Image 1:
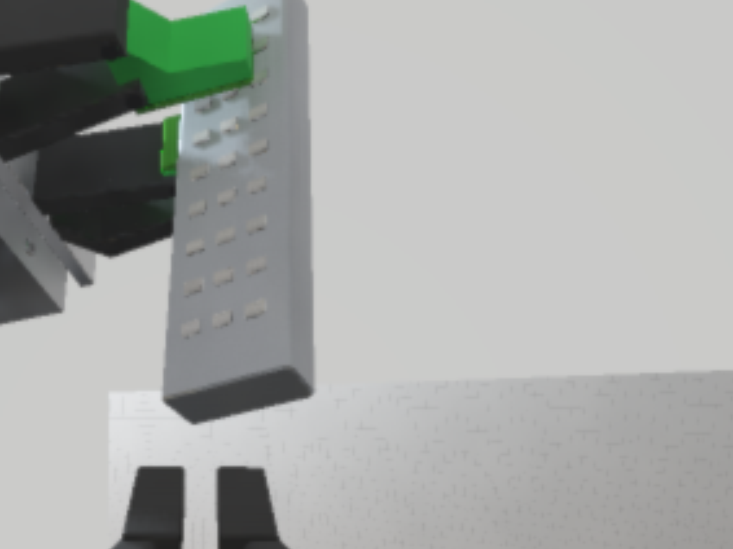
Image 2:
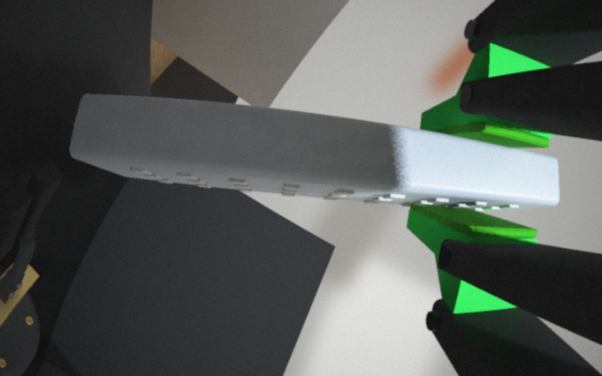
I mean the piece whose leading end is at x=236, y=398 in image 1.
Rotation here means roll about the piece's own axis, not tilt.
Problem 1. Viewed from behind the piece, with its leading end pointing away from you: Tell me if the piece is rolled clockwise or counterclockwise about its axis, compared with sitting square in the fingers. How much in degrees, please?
12 degrees clockwise
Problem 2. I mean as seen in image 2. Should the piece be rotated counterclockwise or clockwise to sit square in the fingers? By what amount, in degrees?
12 degrees counterclockwise
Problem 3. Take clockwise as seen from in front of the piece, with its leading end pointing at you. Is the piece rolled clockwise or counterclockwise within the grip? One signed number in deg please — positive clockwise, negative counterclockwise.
-12
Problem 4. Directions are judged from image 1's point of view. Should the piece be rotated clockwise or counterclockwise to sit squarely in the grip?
Clockwise
